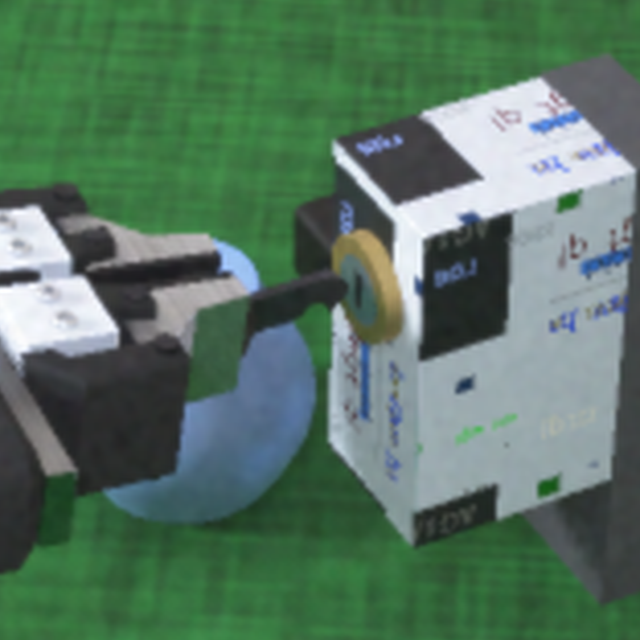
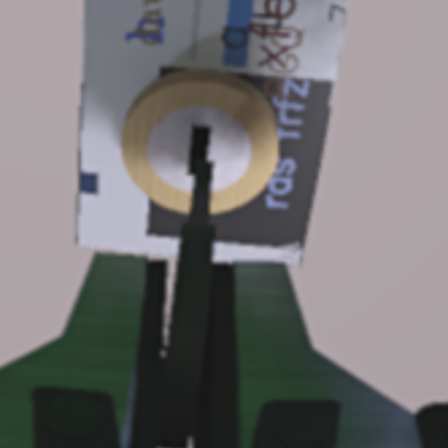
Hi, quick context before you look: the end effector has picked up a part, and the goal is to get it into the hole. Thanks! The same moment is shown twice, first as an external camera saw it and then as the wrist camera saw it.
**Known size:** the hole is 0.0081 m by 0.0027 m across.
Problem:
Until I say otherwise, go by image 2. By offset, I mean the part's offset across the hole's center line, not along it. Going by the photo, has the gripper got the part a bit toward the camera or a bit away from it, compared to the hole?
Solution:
A bit away from the camera, 1 mm.
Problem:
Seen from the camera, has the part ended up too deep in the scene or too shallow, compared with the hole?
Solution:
Too deep
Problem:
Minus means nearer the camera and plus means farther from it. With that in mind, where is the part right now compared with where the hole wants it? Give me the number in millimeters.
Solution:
+1 mm
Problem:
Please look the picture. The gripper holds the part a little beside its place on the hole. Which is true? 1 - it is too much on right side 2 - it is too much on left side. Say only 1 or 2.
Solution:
1
